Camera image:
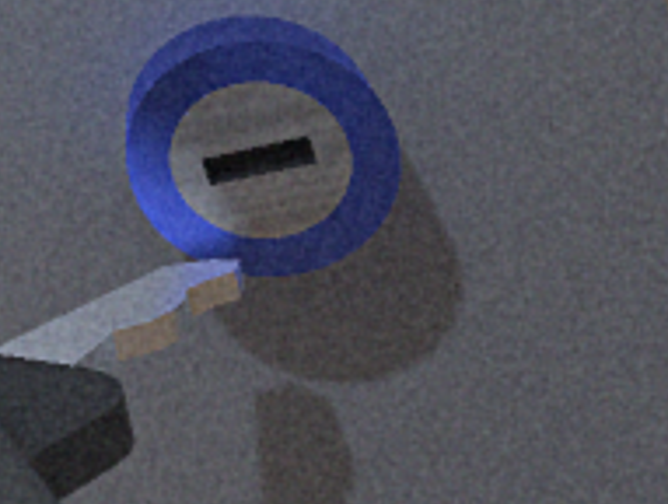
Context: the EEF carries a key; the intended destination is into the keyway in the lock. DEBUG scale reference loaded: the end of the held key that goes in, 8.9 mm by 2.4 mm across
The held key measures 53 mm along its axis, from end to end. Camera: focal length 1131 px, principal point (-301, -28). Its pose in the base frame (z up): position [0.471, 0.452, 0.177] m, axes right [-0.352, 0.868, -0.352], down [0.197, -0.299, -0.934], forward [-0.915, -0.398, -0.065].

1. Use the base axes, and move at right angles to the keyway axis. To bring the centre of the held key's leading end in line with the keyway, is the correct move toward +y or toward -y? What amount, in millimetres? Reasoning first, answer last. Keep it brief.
Move to the right ≈ 4.5 mm, along [0.00, 0.99, -0.10]
Move further from the camera ≈ -9.4 mm, along [0.00, -0.10, -0.99]
y: 4.5 × 0.99 + -9.4 × -0.1 = 5.4 mm
So: +y, 5.4 mm
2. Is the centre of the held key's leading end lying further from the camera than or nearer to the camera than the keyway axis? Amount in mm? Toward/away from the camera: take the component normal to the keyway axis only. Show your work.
Tip at (228, 273), keyway at (258, 160)
Gap along the axis ≈ 2.2 mm
Pushed straight in, it lands at (226, 262)
Its miss has a component of 98.2 px further from the camera
Scale that way ≈ 10.43 px/mm
Offset = 98.2 / 10.43 = 9.4 mm
So: Further, 9.4 mm
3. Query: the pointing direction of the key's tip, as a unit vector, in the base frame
[-0.84, 0.51, -0.20]
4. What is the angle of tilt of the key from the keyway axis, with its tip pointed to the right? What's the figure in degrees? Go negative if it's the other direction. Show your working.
Tip at (228, 273)
30 mm back along its center line: (17, 383)
If it were straight, that would be at (262, 469)
The difference has a component of 230.6 px to the left
At about 14.62 px/mm, that's 230.6 / 14.62 = 15.8 mm
Its back end leans asin(15.8 / 30) = 32° that way, so its tip points to the right
So: 32
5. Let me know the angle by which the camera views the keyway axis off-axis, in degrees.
21°
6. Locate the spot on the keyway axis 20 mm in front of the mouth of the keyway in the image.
(285, 254)
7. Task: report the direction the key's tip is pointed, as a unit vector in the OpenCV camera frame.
[0.81, -0.13, 0.58]
